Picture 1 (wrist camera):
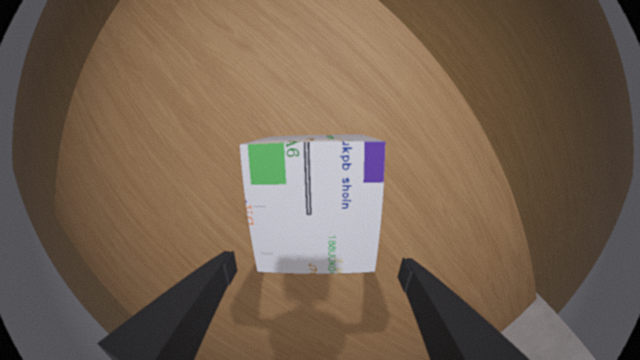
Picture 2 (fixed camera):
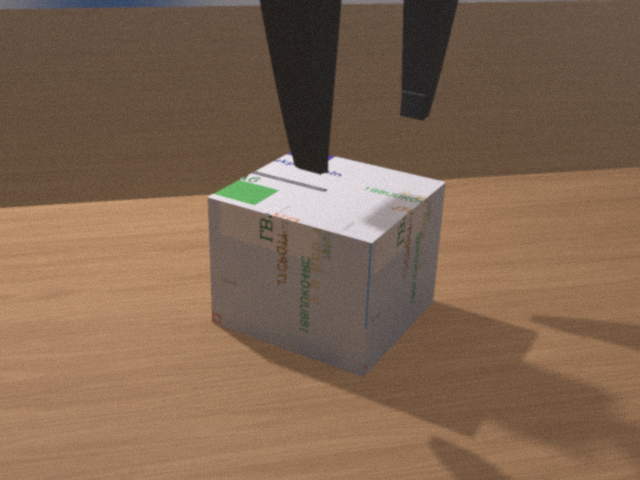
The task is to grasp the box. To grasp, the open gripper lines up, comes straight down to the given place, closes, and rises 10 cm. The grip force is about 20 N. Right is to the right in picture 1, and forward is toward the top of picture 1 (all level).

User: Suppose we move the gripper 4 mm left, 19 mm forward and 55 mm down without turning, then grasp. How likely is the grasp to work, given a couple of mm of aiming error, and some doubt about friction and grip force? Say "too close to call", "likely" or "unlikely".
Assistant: likely
